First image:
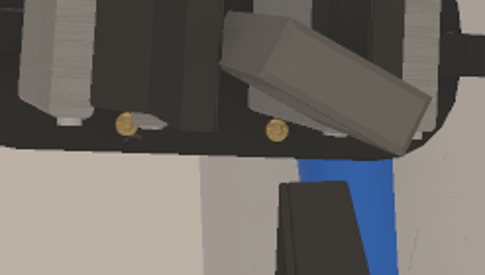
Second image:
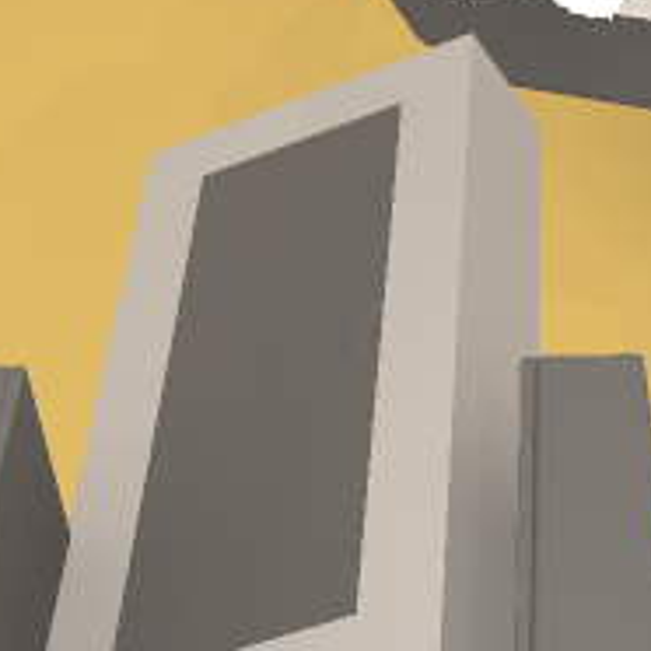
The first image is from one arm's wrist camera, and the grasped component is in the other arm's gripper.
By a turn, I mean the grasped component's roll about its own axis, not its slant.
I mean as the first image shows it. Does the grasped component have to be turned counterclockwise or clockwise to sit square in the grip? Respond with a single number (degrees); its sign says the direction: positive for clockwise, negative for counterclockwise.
-25
